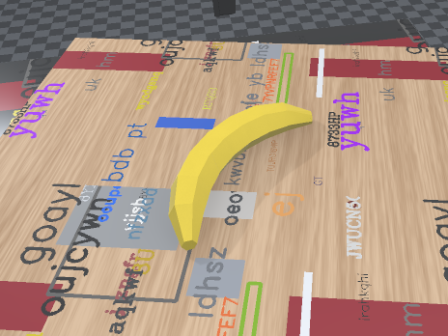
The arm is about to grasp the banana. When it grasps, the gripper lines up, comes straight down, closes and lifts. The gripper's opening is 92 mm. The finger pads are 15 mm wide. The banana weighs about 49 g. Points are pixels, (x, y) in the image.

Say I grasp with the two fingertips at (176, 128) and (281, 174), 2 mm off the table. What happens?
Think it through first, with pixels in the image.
Way in: clear.
The fingers overlap it by 20 mm from their tips.
Width at the pads: 26 mm
Once gripped, the pads press on it head-on.
Weight: about 49 g
Center of mass: (227, 153), 11 mm horizontally from the middle of where it's gripped
The pads can hold that.
Answer: It's held firmly, and lifts cleanly.
